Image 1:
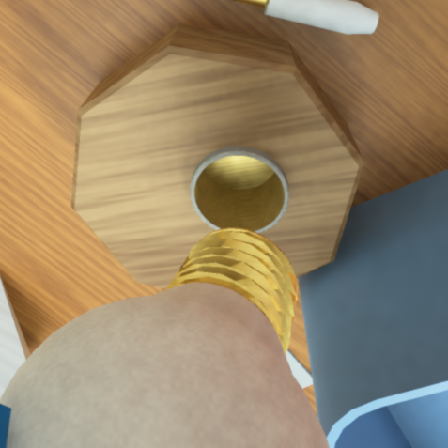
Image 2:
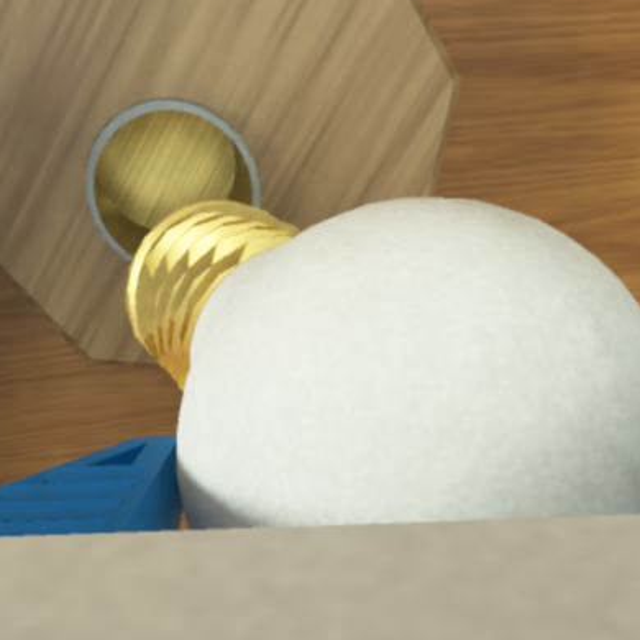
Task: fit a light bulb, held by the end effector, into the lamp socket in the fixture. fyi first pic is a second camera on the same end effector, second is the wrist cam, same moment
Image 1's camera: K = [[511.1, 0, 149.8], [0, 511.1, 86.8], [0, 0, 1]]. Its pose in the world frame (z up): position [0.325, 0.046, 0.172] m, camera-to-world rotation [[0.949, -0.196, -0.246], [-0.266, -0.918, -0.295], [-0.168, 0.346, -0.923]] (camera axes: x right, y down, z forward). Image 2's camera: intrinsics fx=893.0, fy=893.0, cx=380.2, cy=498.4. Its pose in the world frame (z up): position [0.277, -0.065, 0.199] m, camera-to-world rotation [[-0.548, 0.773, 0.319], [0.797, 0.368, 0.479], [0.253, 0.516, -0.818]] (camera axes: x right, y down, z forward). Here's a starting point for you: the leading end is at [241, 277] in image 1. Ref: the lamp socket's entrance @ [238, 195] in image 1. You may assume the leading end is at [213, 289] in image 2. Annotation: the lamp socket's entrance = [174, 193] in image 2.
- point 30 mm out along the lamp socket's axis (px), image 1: [237, 259]
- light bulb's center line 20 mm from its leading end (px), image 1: [219, 329]
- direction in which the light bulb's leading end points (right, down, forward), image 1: [0.37, -0.16, 0.92]
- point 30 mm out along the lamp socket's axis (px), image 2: [187, 241]
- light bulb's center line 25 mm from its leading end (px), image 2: [290, 349]
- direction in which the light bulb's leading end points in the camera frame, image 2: [-0.51, -0.46, 0.73]
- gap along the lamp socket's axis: 41.7 mm
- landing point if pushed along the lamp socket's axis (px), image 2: [190, 214]
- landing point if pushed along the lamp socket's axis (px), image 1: [241, 183]
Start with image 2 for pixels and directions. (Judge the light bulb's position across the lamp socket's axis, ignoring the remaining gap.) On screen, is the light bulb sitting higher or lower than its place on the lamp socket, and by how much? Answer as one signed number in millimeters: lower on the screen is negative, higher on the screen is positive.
-3.7 mm
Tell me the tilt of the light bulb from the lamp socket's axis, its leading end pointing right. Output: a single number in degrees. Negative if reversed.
-16
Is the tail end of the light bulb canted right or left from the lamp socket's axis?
right
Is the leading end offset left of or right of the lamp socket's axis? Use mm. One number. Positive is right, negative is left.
2.3
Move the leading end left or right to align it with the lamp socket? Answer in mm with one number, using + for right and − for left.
-2.3
